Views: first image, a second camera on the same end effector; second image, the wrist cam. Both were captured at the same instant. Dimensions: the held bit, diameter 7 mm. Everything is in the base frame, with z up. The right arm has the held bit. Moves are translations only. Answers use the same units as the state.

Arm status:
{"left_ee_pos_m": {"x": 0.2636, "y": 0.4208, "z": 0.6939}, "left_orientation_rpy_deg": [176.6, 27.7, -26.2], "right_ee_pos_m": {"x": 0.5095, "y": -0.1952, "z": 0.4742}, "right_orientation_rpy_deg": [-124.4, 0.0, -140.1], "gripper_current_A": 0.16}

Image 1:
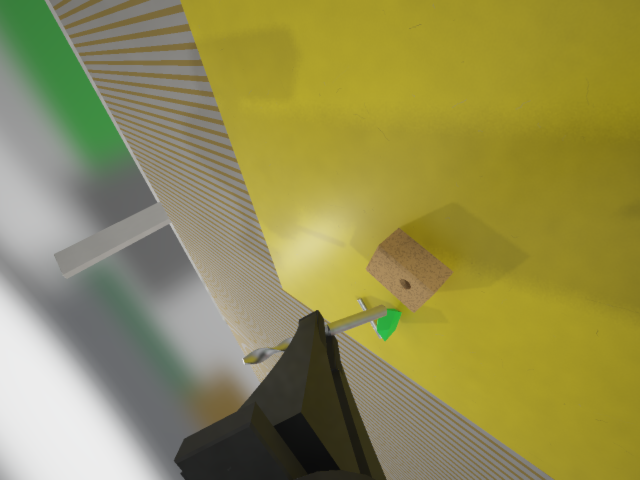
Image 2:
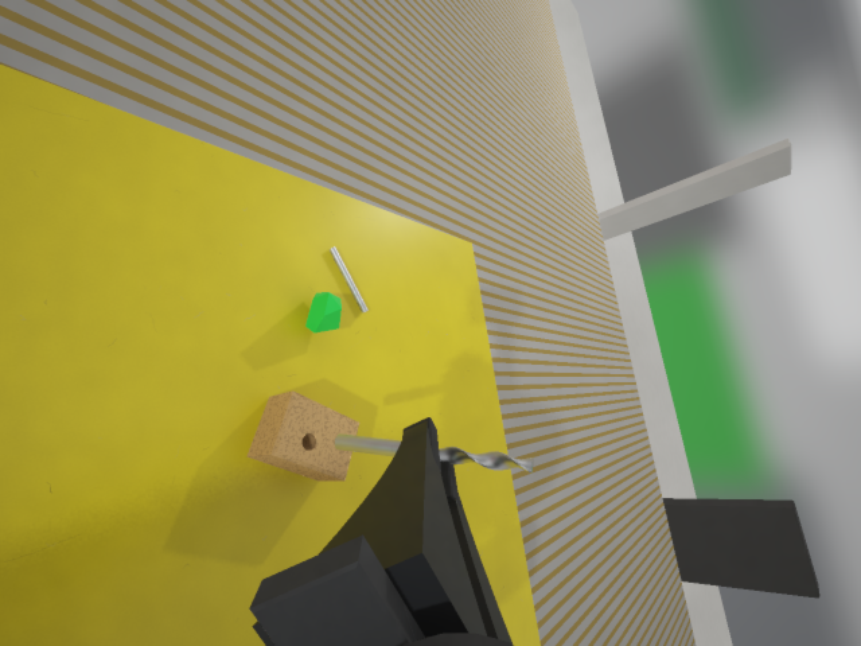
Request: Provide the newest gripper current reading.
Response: 0.16 A
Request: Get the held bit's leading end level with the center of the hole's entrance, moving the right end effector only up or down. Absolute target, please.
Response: {"x": 0.5095, "y": -0.1952, "z": 0.4491}
